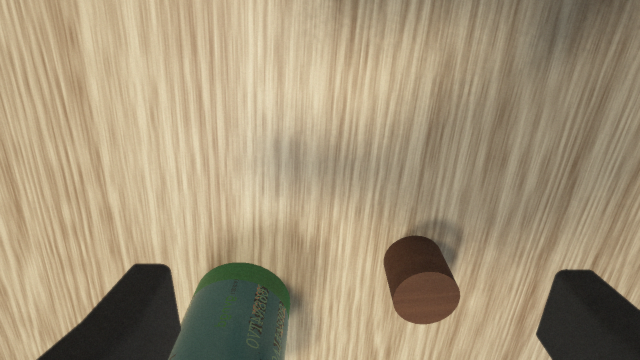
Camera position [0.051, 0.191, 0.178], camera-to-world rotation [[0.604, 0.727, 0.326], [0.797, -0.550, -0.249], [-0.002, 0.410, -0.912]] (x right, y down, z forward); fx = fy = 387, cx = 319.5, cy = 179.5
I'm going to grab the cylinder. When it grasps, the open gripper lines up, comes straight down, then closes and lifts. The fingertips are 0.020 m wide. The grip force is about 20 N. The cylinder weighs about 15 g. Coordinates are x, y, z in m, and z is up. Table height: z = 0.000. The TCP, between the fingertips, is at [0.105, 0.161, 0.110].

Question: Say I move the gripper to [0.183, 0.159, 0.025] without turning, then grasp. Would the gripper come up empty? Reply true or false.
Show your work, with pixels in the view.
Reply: Open fingertips: [346, 281] and [514, 283]
Their height above the table: 0.025 m
Way in: clear.
The fingers overlap it by 0.007 m from their tips.
Width at the pads: 0.031 m
Once gripped, the pads press on it head-on.
Weight: about 15 g
Center of mass: [419, 278], 0.005 m horizontally from the middle of where it's gripped
The pads can hold that.
Answer: false
